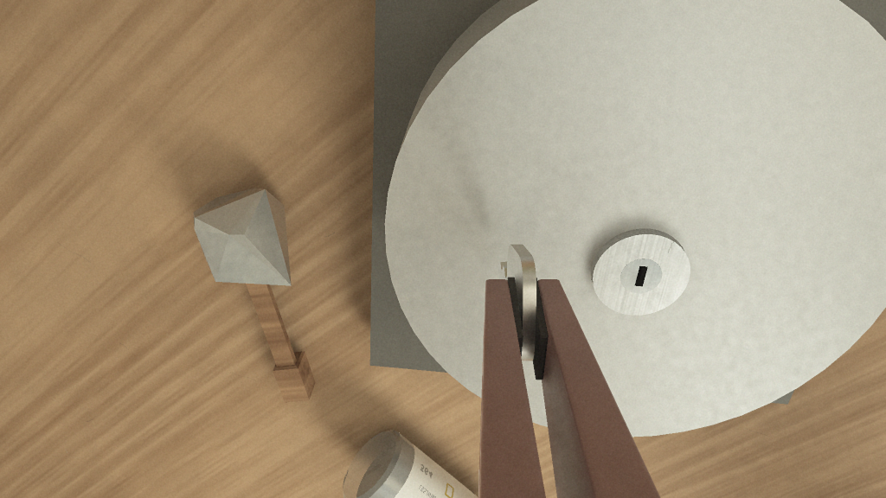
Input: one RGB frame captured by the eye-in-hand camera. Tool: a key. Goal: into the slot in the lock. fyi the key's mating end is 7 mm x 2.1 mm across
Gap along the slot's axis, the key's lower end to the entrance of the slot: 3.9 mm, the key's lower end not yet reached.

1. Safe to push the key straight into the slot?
Not yet. Tilt the key's rear end 10° left and 16° farther from the camera, pivoting on its tip. Roll it 5° clockwise, as seen from its rear end. Shift the key 0.0416 m right and 0.0161 m farther from the camera. Then guide it straight in.
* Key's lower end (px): x=501, y=267
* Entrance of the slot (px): x=641, y=276
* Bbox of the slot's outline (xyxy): [634, 265, 647, 286]
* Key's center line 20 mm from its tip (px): x=511, y=284
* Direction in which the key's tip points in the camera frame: [-0.05, -0.20, 0.98]
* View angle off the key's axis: 15°
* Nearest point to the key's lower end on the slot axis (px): x=643, y=282
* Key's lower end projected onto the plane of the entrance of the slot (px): x=501, y=261
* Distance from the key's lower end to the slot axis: 0.0446 m
